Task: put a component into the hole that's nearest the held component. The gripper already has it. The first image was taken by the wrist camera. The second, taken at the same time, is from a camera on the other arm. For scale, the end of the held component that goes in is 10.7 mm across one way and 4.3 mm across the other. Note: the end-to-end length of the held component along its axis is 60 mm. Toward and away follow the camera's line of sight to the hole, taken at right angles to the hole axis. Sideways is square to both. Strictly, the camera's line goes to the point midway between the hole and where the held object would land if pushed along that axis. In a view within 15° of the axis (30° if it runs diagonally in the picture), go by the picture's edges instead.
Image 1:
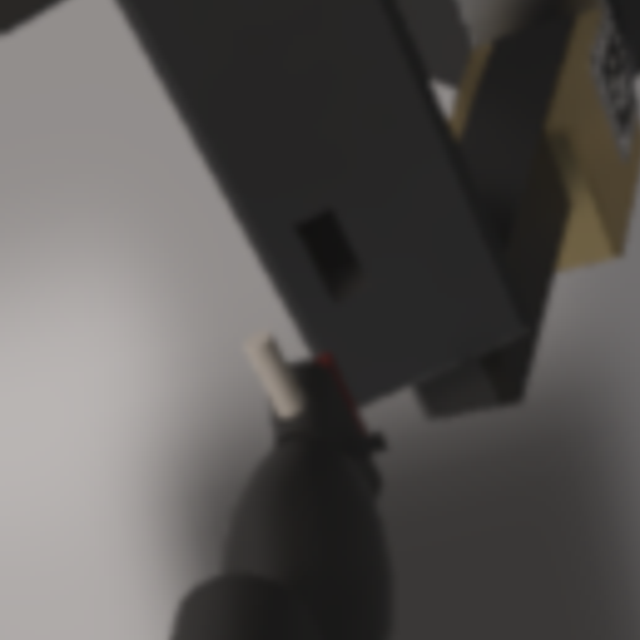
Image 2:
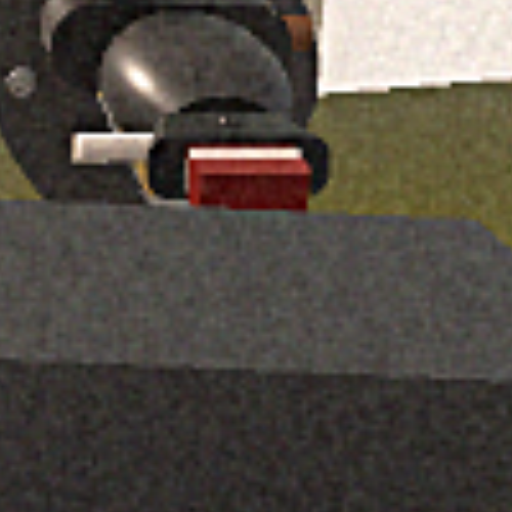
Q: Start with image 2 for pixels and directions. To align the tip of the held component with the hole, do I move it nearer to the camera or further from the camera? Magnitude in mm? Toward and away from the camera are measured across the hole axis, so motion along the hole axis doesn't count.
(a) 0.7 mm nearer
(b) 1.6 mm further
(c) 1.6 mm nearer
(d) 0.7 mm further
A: b
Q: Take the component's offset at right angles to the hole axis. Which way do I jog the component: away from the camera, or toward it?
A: away
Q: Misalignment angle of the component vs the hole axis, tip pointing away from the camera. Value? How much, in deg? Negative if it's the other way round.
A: 10
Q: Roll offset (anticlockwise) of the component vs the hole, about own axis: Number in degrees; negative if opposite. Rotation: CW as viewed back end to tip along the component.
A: -1
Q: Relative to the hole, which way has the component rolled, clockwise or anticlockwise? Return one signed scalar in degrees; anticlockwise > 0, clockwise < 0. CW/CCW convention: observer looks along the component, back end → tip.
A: -1
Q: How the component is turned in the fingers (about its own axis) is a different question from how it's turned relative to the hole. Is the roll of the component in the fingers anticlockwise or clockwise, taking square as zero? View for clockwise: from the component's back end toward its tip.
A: Anticlockwise
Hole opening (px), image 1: (332, 257)
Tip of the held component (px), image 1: (331, 397)
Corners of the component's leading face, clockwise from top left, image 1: (294, 364), (330, 351), (368, 429), (332, 441)
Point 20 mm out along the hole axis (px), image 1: (355, 350)
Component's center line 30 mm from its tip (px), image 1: (310, 572)
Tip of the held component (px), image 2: (254, 195)
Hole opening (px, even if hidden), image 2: (212, 294)
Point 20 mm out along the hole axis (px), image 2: (190, 236)
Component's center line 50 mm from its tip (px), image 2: (168, 44)
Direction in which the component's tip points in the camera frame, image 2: [0.06, 0.40, -0.91]
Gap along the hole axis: 17.6 mm
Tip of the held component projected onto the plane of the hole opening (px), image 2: (282, 240)
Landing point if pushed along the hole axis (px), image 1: (313, 314)
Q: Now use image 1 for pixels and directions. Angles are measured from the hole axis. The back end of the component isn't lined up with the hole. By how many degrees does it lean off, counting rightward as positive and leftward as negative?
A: -10°
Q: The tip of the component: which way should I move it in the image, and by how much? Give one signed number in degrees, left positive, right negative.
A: 10°
